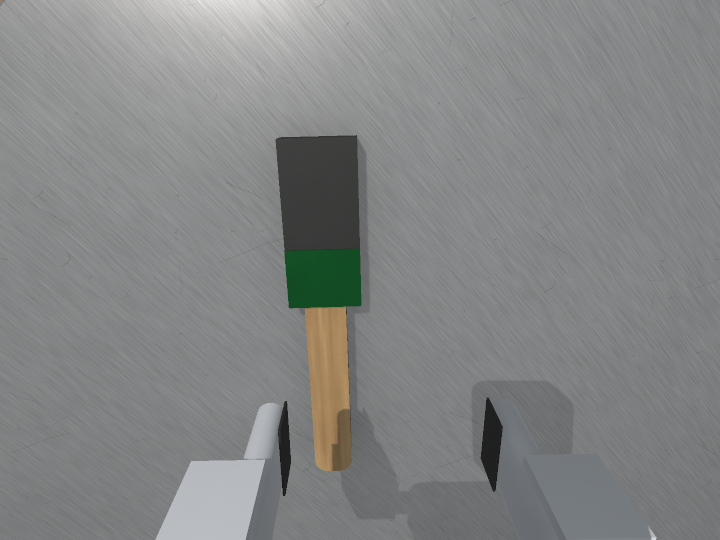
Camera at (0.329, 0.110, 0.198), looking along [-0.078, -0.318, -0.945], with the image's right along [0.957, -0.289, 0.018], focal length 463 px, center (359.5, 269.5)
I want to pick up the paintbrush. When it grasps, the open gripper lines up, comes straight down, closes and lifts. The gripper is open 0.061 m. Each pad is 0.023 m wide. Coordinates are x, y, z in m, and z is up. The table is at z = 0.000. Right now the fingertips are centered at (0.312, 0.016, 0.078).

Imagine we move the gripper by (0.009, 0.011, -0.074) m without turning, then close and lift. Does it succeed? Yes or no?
No
